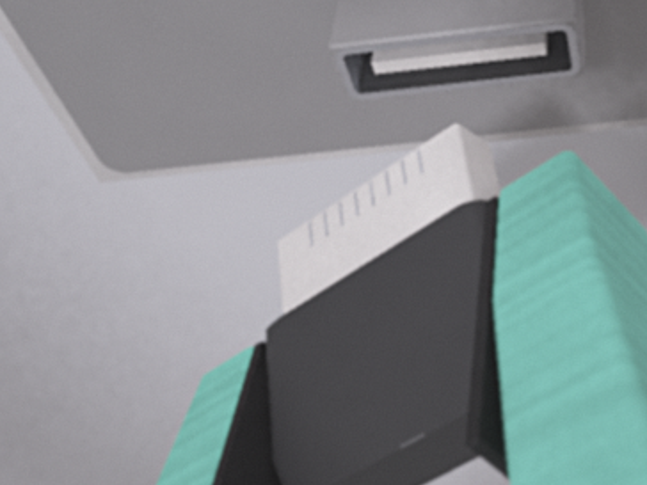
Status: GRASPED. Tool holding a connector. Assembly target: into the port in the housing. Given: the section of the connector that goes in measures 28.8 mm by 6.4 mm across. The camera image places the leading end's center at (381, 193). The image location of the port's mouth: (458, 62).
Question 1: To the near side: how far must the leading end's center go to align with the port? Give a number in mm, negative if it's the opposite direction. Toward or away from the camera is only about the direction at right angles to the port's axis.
2.9

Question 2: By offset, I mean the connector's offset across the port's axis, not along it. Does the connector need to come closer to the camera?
Yes.

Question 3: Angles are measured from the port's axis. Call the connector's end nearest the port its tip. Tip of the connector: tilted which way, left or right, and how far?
12.5° to the left

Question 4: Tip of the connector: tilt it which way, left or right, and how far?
12.5° to the right

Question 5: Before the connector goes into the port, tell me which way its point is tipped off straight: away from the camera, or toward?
Toward

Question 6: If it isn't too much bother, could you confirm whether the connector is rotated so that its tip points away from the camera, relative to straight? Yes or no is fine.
No

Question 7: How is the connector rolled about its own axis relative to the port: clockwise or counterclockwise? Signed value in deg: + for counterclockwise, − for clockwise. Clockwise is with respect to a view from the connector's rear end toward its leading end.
28.4

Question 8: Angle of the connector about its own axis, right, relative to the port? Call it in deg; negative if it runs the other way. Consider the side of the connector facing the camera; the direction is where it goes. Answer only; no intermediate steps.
-28.4

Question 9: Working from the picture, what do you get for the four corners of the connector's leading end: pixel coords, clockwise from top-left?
(275, 240), (456, 120), (491, 144), (314, 258)

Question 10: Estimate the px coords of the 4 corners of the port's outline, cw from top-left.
(341, 54), (566, 29), (573, 70), (356, 94)

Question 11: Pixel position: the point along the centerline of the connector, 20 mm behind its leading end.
(402, 340)

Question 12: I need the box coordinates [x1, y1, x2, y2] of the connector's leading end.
[275, 120, 491, 258]

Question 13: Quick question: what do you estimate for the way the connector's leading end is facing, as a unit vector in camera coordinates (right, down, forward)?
[-0.21, -0.78, 0.59]

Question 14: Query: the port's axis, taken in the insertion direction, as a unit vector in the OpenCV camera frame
[-0.01, -0.73, 0.68]

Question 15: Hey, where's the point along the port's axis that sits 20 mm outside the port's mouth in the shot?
(449, 173)

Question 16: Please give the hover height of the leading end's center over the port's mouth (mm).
21.7 mm

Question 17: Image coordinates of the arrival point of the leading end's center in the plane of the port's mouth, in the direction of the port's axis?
(397, 72)
